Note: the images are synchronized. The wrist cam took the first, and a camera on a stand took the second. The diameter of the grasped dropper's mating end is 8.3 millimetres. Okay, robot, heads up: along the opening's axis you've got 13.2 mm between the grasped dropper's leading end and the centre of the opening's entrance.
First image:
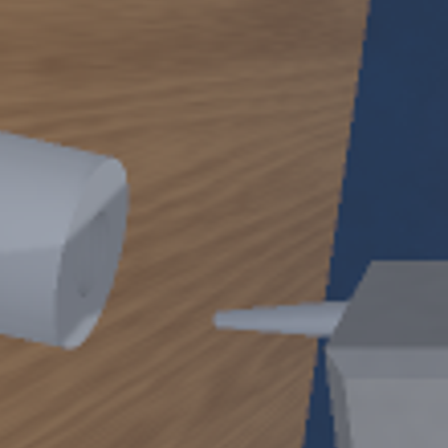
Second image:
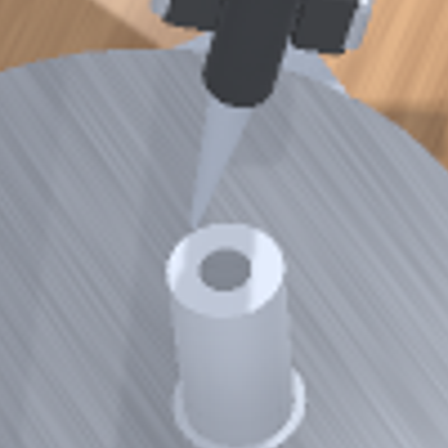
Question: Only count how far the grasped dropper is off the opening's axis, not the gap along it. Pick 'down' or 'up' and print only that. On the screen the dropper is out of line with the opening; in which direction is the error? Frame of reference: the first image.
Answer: down

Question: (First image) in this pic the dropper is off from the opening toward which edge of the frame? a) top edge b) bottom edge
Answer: b

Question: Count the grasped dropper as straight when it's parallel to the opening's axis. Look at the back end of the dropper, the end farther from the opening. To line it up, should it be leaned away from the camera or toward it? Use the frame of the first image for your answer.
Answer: Away

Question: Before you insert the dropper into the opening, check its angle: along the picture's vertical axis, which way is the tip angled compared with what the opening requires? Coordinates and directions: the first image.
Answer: Down

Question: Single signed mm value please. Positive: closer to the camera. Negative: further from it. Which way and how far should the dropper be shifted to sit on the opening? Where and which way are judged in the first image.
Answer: 2.3

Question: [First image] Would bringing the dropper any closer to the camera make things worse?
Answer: No
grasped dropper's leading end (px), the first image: (217, 319)
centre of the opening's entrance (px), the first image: (93, 253)
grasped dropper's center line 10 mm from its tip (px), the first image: (311, 319)
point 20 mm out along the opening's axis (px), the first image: (286, 297)
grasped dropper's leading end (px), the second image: (194, 223)
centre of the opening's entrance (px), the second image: (225, 269)
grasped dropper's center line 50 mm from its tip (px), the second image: (250, 38)
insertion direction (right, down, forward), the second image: [0.07, 0.51, 0.86]
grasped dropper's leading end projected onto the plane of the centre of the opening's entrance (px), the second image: (199, 270)
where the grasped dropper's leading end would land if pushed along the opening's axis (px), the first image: (90, 290)

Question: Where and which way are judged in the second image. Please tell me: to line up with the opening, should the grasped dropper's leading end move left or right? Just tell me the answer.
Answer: right

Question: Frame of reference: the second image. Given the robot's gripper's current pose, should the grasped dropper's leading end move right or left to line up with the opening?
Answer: right

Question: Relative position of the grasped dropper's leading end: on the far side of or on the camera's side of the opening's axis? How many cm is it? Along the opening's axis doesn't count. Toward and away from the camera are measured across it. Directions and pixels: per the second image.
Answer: far side, 0.05 cm

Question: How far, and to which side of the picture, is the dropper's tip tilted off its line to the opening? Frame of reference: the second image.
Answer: 14° to the left

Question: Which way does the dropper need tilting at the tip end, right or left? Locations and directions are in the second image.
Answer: Right
